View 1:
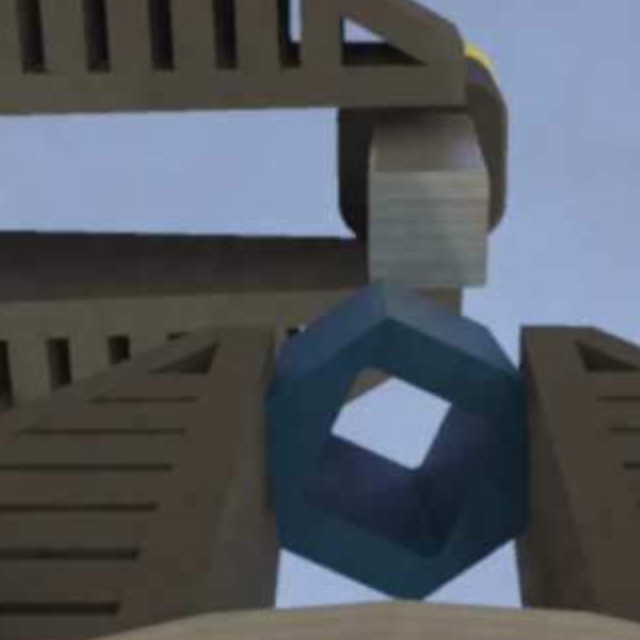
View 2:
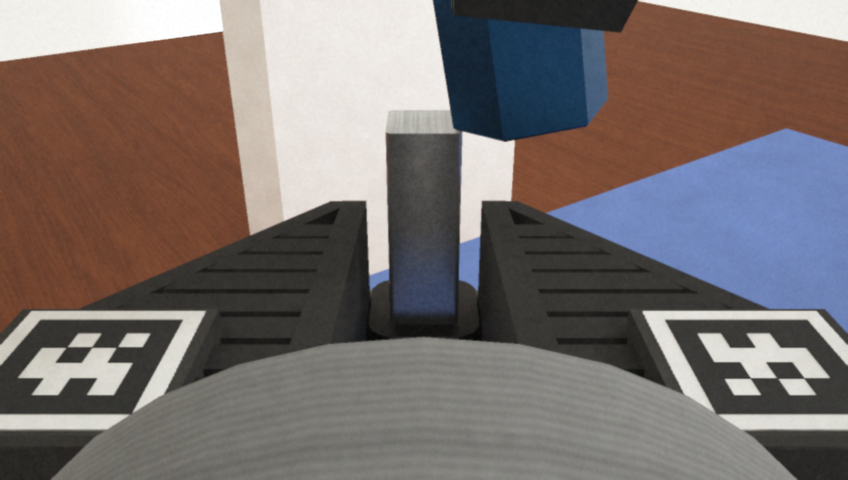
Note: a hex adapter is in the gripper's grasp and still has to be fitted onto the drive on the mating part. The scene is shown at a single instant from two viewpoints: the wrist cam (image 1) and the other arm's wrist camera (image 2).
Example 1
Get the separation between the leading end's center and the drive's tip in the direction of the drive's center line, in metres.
0.0017 m
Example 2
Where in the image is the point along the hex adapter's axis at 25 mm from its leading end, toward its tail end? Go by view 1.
[400, 462]
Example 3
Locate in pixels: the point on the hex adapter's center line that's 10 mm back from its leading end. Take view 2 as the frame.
[521, 33]
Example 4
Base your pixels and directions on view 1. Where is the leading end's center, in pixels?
[389, 393]
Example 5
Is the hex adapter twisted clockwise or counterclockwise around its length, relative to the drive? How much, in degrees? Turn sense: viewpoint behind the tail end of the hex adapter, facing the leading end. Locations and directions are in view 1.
clockwise, 26°
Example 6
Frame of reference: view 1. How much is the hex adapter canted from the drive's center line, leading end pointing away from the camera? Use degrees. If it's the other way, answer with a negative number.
10
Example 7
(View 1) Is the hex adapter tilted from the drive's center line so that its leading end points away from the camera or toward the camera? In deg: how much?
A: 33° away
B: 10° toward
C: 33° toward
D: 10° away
D
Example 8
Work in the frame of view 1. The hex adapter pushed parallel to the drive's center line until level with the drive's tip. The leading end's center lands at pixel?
[389, 385]
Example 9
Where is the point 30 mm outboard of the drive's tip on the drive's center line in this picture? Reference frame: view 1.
[439, 351]
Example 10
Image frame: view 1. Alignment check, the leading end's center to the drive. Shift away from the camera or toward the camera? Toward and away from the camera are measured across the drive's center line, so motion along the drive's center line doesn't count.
toward
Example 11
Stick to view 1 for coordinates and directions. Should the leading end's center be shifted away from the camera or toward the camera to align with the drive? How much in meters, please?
toward, 0.0130 m
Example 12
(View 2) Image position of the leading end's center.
[530, 115]
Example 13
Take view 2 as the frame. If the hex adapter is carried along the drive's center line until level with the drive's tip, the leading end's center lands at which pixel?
[529, 129]
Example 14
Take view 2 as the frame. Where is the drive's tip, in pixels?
[424, 121]
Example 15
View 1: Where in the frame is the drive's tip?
[428, 231]
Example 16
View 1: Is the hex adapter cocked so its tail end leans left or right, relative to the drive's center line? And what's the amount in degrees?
right, 2°
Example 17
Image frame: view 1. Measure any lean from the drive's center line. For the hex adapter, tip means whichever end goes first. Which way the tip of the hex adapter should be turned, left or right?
It should be turned to the right.
